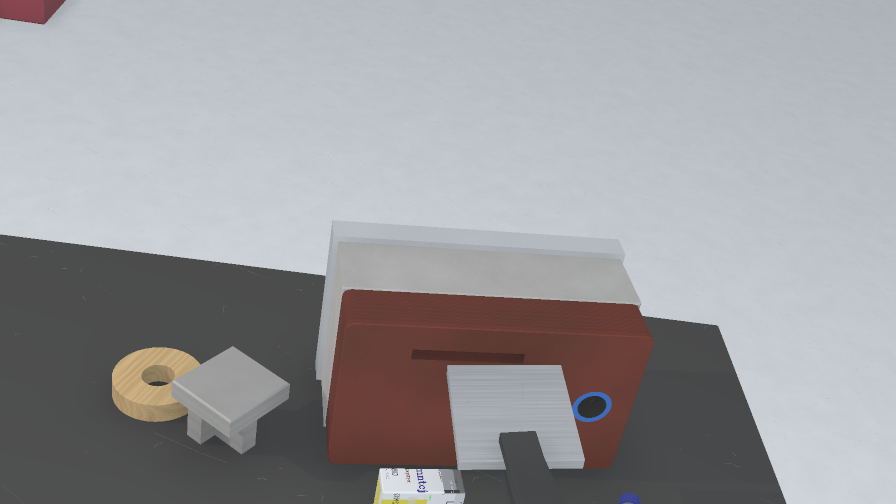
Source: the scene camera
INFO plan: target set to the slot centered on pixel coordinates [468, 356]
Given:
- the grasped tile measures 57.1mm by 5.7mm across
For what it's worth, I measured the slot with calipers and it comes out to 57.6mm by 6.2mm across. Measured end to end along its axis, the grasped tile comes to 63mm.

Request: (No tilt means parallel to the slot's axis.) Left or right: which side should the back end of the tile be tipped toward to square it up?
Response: Right
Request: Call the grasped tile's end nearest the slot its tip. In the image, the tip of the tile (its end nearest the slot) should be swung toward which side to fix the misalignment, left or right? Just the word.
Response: left
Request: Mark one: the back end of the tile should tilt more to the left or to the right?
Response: right
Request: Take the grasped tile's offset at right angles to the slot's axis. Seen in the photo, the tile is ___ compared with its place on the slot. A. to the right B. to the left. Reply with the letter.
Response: A
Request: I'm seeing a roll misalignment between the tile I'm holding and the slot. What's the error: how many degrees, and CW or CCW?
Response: 5° CCW
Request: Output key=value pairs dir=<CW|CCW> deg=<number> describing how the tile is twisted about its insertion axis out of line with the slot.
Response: dir=CCW deg=5
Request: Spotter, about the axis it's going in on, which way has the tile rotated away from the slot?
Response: Counterclockwise
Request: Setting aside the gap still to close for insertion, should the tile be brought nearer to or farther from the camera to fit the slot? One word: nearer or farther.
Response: nearer
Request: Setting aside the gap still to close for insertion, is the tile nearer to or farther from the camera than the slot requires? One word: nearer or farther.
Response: farther
